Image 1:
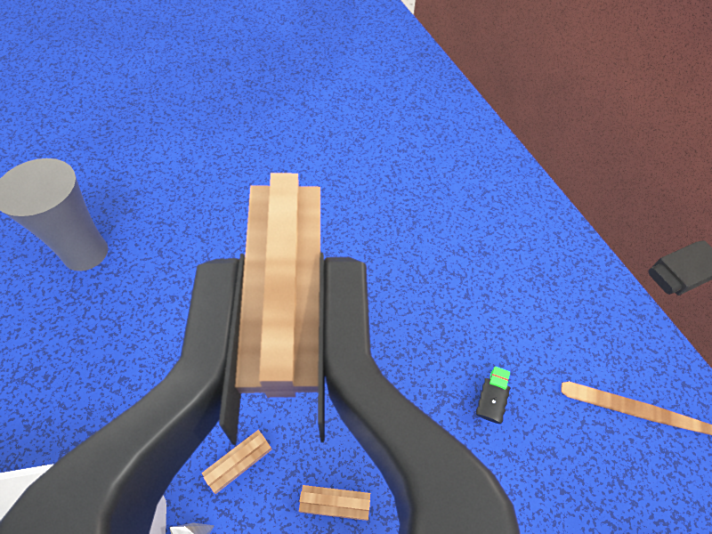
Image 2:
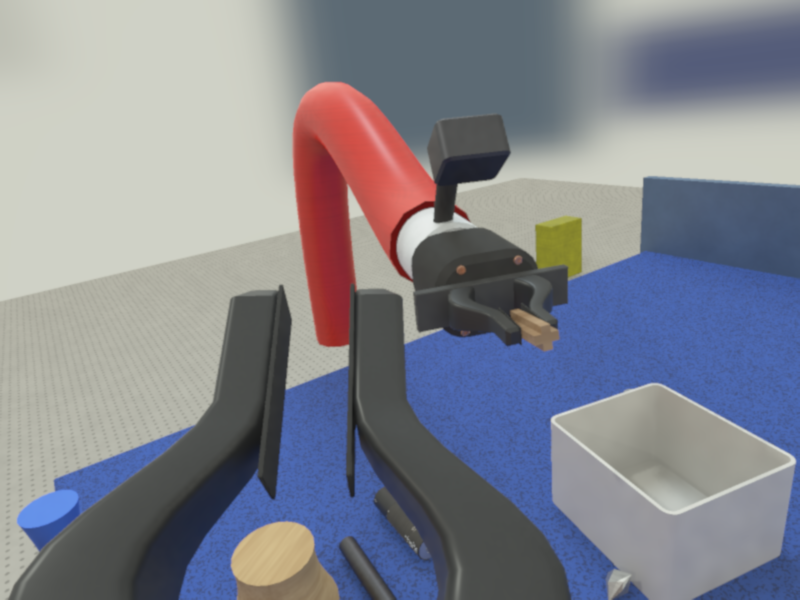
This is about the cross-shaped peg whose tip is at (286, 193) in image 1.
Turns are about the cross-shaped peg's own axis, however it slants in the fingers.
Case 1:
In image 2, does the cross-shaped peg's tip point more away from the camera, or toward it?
Toward
